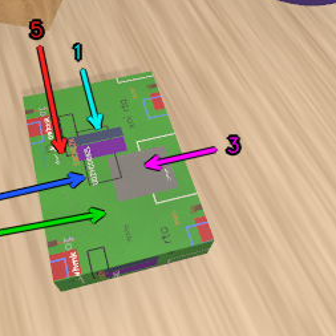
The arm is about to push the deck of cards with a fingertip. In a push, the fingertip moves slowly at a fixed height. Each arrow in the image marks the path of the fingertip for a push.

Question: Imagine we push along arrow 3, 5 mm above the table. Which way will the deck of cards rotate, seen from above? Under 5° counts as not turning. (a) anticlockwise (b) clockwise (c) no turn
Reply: c

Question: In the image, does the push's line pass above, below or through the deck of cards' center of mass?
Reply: Through it

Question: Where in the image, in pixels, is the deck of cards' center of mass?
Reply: (110, 171)

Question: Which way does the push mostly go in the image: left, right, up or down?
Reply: left

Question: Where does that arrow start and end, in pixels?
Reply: From (214, 149) to (147, 165)
